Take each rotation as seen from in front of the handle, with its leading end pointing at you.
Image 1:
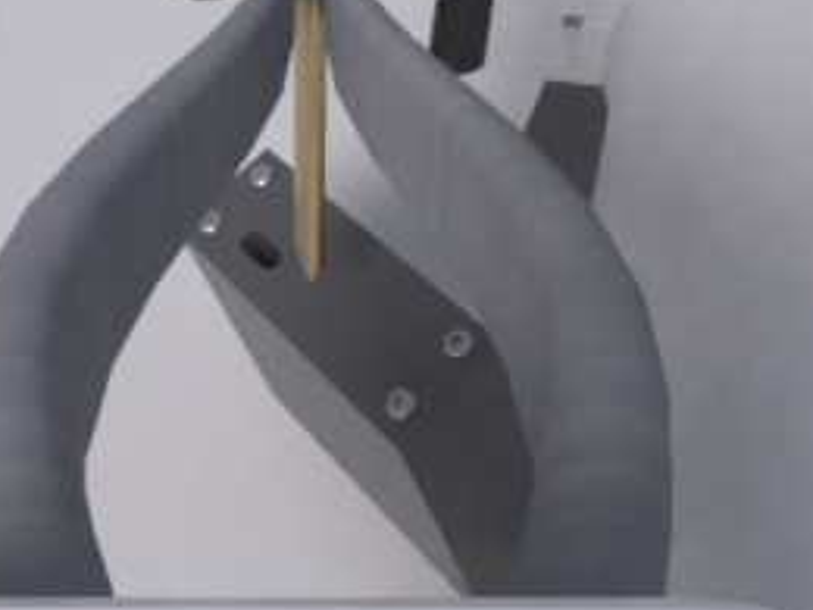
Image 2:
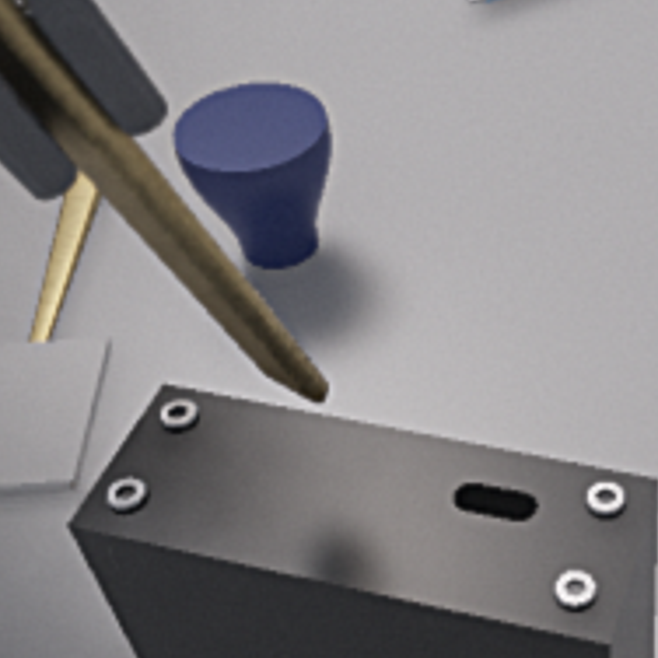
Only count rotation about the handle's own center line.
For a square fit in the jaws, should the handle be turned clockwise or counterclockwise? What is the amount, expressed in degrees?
Counterclockwise, 20°
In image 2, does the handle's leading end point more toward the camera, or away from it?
Away
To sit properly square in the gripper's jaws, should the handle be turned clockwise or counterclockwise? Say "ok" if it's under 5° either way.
Counterclockwise
